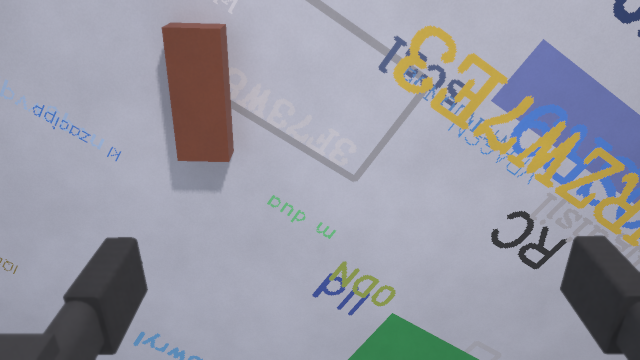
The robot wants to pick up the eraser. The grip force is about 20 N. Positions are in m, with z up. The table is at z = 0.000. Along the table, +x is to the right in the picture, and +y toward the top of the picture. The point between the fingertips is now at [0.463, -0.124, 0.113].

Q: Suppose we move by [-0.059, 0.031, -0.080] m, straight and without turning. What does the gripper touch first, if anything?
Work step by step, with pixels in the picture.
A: Path of the gripper's tip: [353, 264] to [188, 69]
Height above the table: 0.113 m to 0.034 m
Nothing is in the way.
Answer: Nothing

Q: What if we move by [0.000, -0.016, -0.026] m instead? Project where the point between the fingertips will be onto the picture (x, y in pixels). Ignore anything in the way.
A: [347, 256]

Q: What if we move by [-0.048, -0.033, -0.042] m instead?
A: [214, 267]

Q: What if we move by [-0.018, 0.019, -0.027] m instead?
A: [288, 153]

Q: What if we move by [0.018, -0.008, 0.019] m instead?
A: [436, 342]

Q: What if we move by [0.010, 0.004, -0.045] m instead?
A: [376, 173]
